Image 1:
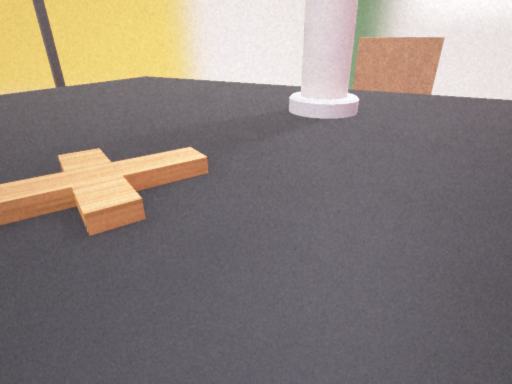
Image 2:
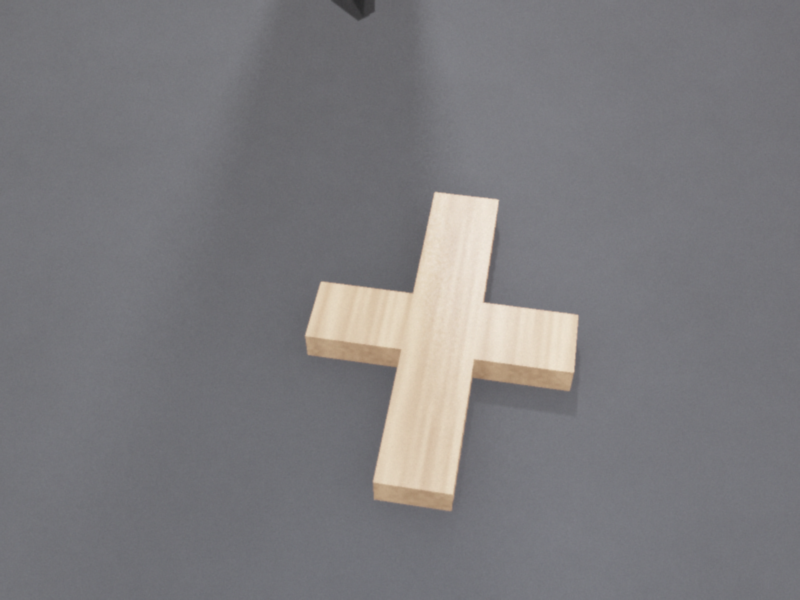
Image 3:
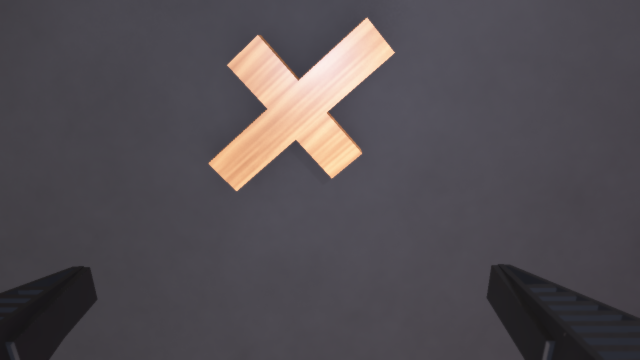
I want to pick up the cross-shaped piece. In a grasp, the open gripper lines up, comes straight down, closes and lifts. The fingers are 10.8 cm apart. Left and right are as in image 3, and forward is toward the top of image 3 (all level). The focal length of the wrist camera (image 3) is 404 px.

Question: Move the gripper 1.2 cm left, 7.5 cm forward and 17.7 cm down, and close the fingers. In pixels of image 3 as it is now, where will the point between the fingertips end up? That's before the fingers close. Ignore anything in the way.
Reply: (290, 15)

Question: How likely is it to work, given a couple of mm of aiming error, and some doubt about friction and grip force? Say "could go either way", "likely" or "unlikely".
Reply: unlikely

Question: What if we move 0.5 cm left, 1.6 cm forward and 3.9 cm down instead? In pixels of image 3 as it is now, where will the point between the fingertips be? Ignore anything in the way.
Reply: (284, 179)

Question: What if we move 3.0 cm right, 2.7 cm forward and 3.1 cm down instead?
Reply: (388, 156)

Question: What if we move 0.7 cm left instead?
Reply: (264, 281)

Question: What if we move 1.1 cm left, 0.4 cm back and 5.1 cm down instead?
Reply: (273, 218)

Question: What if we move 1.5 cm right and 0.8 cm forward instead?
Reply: (346, 258)

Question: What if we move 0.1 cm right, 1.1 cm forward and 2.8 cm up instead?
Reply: (284, 316)
